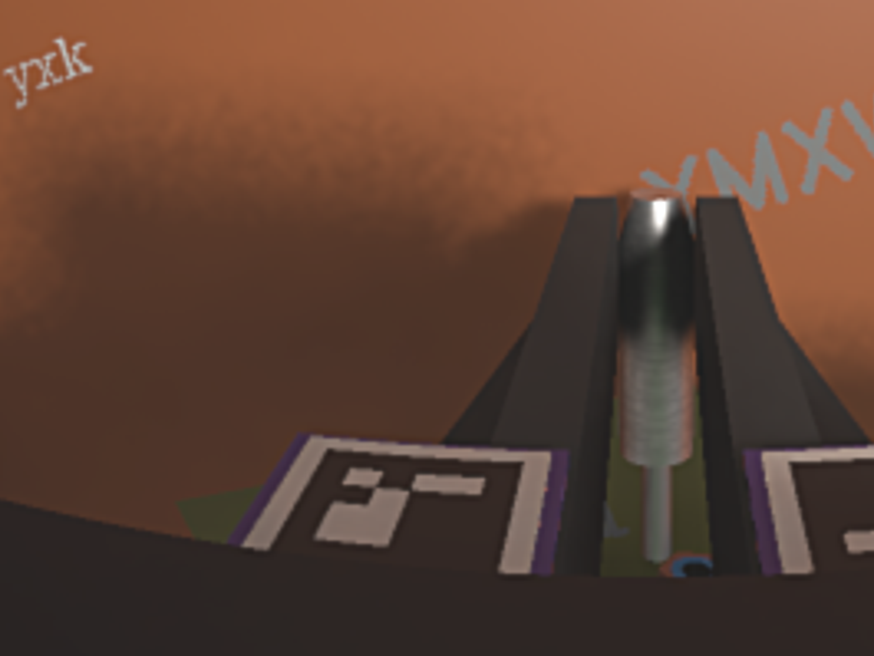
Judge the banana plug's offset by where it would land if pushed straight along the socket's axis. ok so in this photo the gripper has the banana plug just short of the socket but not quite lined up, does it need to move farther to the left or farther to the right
farther to the right

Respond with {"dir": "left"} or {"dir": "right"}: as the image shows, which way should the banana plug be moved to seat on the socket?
{"dir": "right"}

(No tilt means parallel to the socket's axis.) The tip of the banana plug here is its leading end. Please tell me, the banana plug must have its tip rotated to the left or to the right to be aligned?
To the left.

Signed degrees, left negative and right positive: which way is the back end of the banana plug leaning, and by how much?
-6°

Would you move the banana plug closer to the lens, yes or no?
No
